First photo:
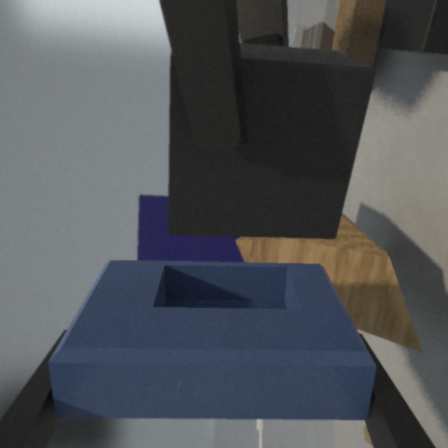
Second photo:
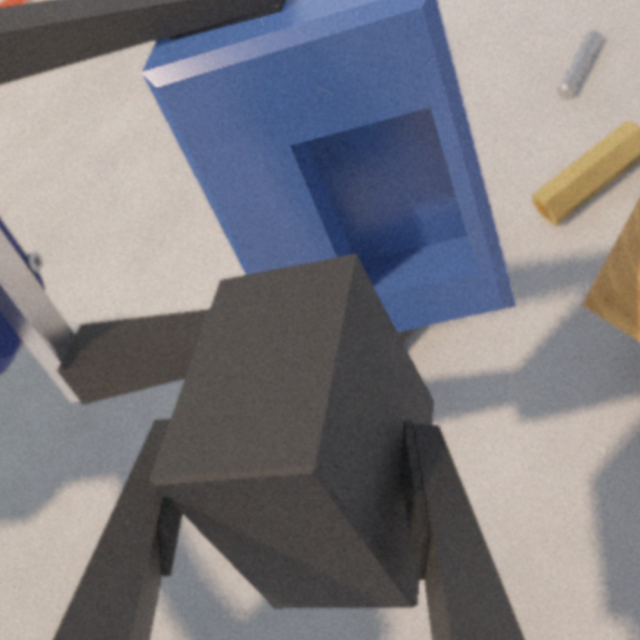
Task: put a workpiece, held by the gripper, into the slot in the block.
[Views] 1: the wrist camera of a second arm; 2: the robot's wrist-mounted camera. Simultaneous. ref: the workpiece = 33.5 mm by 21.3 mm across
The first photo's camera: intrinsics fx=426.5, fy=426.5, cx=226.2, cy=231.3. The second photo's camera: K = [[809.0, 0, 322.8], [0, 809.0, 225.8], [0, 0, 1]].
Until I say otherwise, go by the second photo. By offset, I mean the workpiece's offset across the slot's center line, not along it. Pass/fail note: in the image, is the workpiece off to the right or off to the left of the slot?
Off to the left
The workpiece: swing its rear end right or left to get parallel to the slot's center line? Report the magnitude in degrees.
8° right
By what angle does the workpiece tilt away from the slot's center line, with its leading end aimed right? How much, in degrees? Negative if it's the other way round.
+8
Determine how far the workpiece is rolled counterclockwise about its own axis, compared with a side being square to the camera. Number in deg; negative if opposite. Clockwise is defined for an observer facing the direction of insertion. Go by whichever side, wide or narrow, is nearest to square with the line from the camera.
+30
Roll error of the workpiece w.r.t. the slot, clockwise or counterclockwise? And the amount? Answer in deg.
4° counterclockwise
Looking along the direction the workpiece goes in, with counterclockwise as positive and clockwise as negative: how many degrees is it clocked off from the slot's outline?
4°
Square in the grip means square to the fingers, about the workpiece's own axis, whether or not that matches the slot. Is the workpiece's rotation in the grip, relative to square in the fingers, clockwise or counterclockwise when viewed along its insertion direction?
Counterclockwise
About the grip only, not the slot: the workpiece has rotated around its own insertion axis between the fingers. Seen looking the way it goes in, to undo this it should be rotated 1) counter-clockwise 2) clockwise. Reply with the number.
2
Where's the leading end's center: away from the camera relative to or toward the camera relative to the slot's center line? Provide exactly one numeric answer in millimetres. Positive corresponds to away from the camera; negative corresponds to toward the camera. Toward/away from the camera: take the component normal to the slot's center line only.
+6.5
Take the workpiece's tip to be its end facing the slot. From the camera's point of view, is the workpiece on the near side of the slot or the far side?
The far side.
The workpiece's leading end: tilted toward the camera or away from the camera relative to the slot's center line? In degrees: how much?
5° toward
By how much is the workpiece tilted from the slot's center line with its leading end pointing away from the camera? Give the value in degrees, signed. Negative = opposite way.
-5
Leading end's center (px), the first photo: x=246, y=213
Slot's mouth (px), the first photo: x=226, y=285
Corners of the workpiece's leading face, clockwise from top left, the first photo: x=173, y=190, x=307, y=196, x=332, y=239, x=170, y=235
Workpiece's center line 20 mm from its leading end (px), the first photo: x=257, y=122
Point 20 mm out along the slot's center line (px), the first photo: x=229, y=212
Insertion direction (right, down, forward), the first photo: [-0.03, 0.93, 0.36]
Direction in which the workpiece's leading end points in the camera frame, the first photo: [-0.08, 0.86, 0.50]
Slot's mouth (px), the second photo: x=389, y=213
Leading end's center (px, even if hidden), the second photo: x=332, y=340
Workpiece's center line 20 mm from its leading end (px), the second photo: x=309, y=456
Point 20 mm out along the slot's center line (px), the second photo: x=393, y=292
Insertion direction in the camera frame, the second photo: [0.03, -0.61, 0.79]
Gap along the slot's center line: 23.4 mm
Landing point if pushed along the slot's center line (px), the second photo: x=335, y=243
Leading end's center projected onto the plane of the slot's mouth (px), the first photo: x=242, y=306
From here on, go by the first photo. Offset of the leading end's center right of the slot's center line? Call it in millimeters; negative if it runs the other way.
+4.1
